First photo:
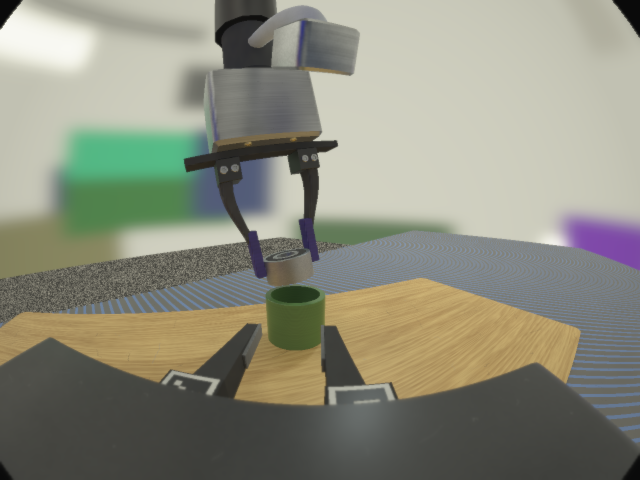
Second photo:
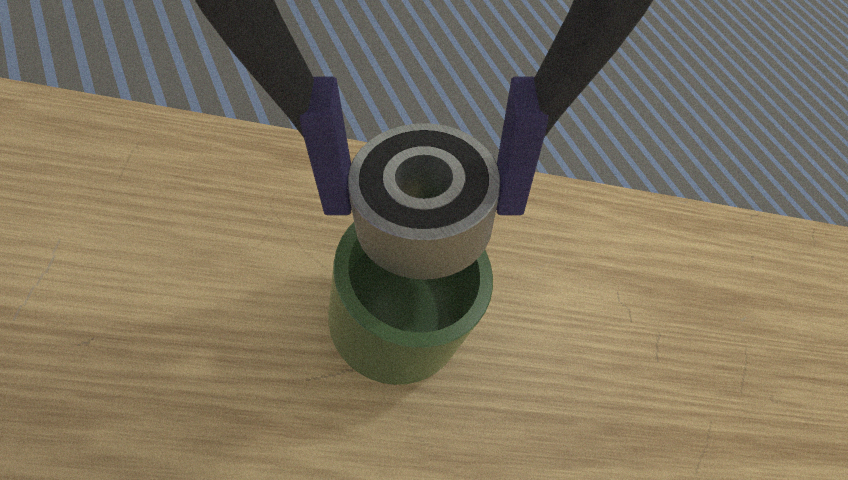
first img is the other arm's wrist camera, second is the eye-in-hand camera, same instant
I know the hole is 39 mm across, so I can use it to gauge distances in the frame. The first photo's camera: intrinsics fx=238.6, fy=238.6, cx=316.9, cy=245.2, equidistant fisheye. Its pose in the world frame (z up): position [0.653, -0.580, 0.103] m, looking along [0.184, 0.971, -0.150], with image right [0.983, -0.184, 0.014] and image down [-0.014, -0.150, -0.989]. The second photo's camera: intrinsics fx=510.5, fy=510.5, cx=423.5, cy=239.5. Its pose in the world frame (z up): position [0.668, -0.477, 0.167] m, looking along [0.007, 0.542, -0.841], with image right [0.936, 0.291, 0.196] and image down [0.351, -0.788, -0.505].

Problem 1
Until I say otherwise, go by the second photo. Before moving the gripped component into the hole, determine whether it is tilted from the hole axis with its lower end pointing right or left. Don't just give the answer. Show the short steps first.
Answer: Lower end at [424, 219]
10 mm back along its center line: [424, 197]
If it were straight, that would be at [431, 199]
The difference has a component of 7.7 px left
At about 3.76 px/mm, that's 7.7 / 3.76 = 2.0 mm
Its top leans asin(2.0 / 10) = 12° that way, so its lower end points right
Final answer: Right
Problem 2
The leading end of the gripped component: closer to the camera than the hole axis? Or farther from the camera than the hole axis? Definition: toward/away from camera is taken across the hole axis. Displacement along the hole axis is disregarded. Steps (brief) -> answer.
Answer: The second photo: lower end at [424, 219], hole at [415, 268]
The first photo: lower end at [290, 276], hole at [295, 293]
Let g be the gap along the axis, d the offset away from the second photo's camera, and s the offset to the right in the second photo
s ≈ -2.8 mm
In the second photo it looks 13.7 mm out along the axis: 0.49 g + 0.87 d + 0.02 s = 13.7
In the first photo it looks 13.9 mm out along the axis: 0.94 g + 0.34 d + 0.03 s = 13.9
Solving: g = 11.5 mm, d = 9.3 mm
Final answer: Farther
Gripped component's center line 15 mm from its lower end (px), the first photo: [286, 258]
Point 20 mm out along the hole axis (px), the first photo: [295, 269]
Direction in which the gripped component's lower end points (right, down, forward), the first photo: [0.19, 0.96, 0.19]
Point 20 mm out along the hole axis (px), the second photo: [429, 233]
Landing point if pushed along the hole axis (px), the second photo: [416, 240]
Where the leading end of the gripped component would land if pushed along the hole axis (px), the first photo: [291, 290]
